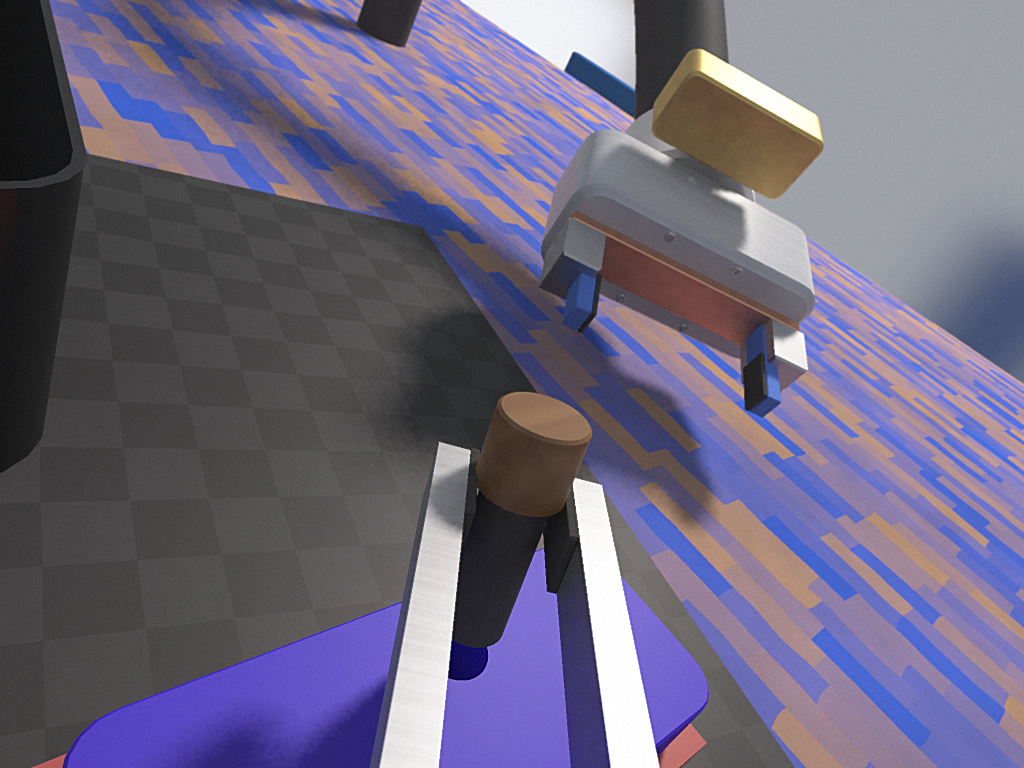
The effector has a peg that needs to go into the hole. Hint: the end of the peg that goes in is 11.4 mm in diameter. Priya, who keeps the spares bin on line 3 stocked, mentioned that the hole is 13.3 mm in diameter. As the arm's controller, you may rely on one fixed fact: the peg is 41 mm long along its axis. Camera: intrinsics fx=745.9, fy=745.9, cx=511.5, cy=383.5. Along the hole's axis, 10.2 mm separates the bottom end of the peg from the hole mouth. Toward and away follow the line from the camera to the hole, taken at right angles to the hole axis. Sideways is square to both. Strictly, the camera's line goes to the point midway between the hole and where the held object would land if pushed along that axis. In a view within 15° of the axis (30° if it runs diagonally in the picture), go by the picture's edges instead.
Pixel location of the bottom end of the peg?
[469, 624]
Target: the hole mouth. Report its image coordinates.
[453, 646]
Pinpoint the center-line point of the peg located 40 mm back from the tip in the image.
[544, 418]
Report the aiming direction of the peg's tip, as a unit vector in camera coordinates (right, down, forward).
[-0.29, 0.87, 0.40]
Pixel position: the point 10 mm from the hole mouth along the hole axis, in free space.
[476, 611]
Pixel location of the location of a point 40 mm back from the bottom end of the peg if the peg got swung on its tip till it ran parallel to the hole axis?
[581, 448]
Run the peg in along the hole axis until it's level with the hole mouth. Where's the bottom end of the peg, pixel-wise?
[446, 660]
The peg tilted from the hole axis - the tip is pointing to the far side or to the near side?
Near side
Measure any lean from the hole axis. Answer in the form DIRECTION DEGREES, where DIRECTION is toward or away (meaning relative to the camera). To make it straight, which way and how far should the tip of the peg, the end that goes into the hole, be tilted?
away 4
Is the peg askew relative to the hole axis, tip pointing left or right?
Right
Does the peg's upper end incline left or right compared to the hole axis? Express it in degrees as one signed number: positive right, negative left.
-10
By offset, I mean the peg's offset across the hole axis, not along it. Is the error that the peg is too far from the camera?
No
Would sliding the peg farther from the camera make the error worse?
No
